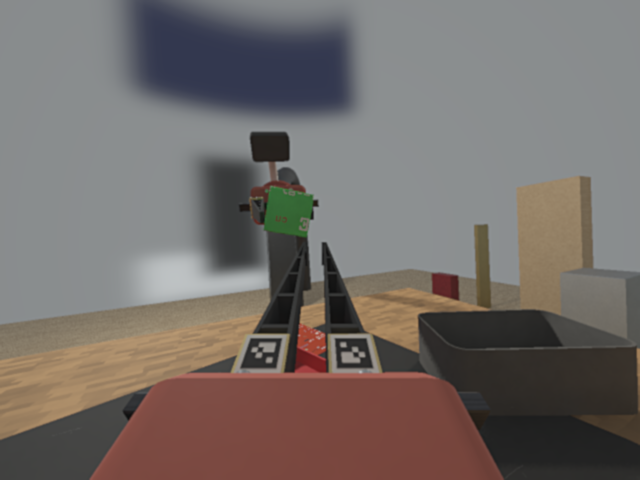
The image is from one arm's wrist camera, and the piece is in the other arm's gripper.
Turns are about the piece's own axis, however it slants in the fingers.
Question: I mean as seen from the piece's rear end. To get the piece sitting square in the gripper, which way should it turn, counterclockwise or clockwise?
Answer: Clockwise

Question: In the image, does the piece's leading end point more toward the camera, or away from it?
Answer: Toward
